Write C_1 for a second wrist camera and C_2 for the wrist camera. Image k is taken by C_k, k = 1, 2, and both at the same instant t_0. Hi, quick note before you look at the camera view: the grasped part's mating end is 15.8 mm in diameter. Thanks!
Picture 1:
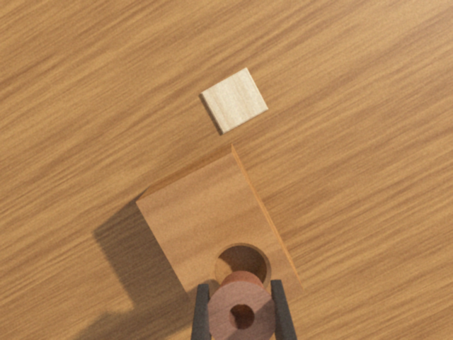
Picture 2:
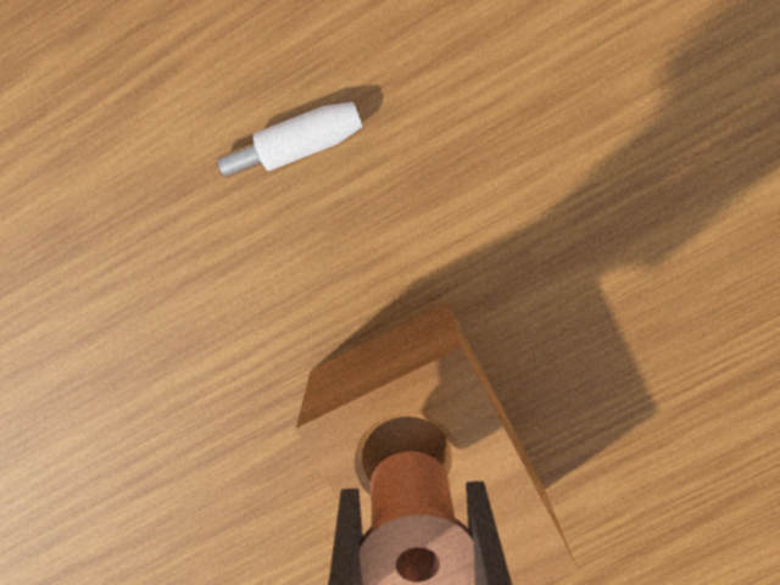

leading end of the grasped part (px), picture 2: (409, 484)
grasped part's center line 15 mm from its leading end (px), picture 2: (414, 534)
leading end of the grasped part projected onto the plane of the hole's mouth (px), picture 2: (407, 453)
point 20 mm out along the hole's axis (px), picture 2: (410, 510)
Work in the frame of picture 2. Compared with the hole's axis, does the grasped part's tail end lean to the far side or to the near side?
far side
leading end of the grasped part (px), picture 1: (241, 293)
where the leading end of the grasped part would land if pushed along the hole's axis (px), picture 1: (240, 277)
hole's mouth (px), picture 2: (407, 461)
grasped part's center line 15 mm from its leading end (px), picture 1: (241, 307)
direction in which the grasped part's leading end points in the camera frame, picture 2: [-0.02, -0.38, 0.93]
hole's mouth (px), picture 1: (240, 272)
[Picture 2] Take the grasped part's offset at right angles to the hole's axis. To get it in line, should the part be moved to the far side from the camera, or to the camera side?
To the far side from the camera, 2.0 mm.
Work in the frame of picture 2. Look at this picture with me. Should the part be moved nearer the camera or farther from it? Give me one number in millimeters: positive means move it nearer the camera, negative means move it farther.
-2.0 mm
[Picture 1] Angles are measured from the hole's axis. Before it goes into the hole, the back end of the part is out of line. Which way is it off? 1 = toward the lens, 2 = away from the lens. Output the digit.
1
